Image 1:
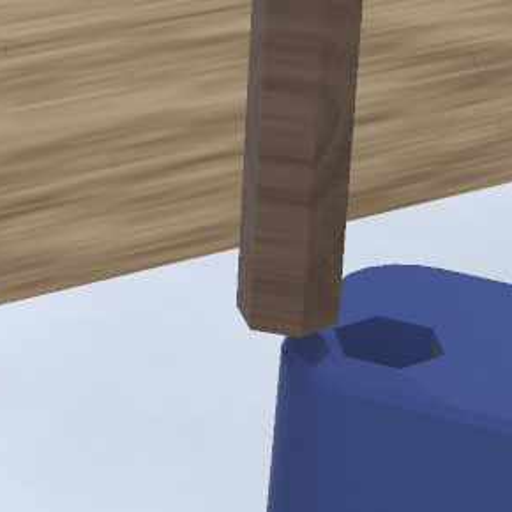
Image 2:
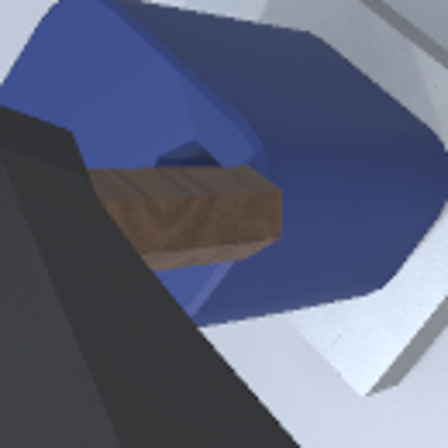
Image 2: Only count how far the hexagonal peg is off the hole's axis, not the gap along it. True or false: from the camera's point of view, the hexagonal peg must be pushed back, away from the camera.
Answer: True
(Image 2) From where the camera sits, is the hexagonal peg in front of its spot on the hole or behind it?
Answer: in front
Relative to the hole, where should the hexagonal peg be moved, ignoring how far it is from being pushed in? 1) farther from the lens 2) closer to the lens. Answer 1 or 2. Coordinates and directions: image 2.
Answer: 1
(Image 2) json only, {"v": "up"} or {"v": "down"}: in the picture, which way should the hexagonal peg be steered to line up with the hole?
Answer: {"v": "up"}
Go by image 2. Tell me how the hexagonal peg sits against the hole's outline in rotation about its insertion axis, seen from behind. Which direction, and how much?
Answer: Counterclockwise, 7 degrees
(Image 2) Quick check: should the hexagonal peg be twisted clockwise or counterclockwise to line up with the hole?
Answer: clockwise
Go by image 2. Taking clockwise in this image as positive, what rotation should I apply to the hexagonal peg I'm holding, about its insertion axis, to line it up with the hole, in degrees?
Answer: +7°
